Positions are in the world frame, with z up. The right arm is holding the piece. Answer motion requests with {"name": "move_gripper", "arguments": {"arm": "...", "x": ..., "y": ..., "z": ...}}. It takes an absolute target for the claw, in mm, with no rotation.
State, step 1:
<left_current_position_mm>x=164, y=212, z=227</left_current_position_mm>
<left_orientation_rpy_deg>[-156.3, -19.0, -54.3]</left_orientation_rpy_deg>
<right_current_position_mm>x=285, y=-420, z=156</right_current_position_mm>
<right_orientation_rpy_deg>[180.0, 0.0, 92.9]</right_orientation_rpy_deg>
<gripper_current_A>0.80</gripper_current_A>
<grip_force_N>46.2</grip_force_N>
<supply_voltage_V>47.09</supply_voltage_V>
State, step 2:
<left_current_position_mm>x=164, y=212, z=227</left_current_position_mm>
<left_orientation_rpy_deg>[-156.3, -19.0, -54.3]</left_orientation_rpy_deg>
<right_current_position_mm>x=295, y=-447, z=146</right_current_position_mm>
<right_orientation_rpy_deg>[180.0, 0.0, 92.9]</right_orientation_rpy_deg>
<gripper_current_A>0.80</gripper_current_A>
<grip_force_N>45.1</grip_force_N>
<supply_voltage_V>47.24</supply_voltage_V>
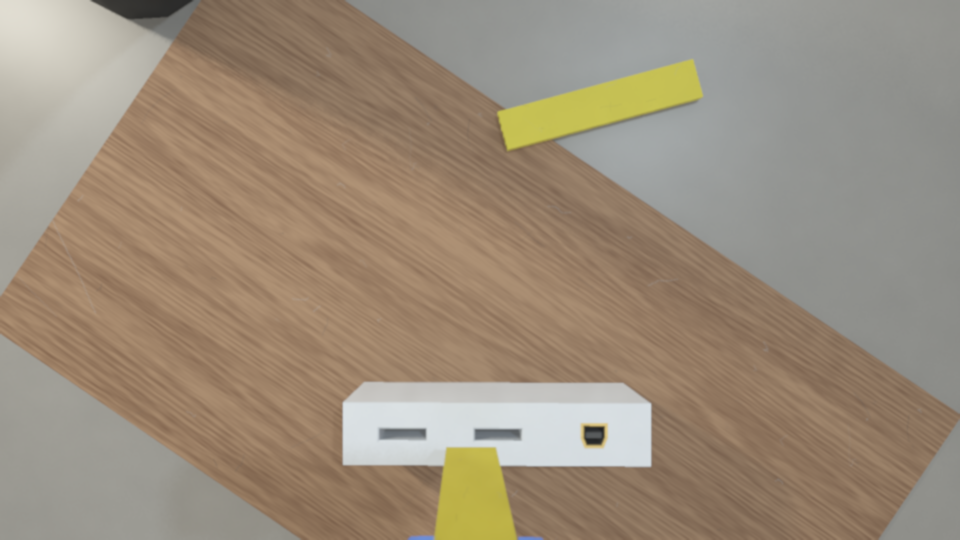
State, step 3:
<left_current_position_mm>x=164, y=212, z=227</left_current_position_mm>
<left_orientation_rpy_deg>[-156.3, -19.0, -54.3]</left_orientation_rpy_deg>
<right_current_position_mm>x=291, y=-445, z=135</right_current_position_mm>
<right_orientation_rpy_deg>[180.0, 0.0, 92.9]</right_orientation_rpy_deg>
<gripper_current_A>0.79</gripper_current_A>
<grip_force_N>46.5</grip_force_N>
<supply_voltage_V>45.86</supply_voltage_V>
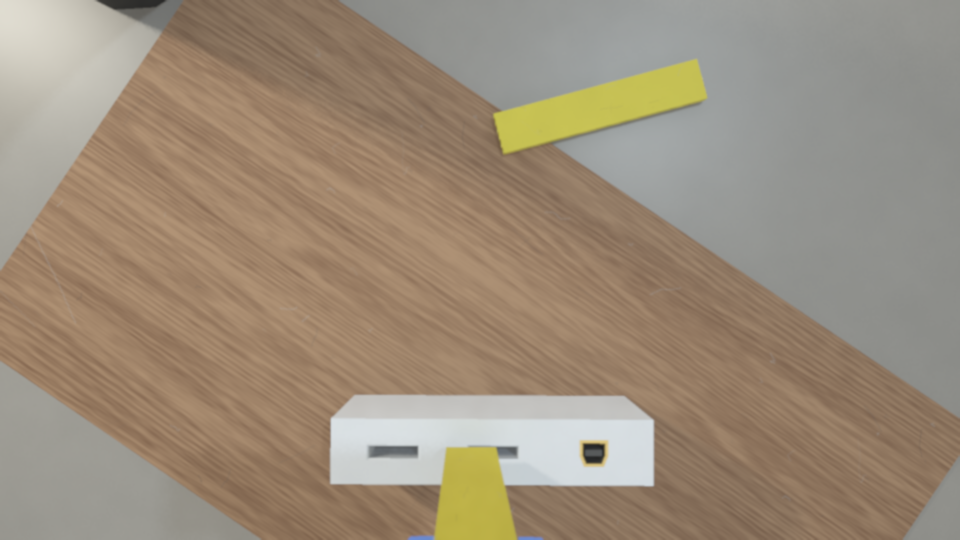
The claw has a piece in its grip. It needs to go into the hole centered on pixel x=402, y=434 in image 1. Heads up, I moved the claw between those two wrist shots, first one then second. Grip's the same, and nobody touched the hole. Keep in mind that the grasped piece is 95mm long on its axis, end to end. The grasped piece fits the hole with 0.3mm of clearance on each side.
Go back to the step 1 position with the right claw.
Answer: {"name": "move_gripper", "arguments": {"arm": "right", "x": 285, "y": -420, "z": 156}}
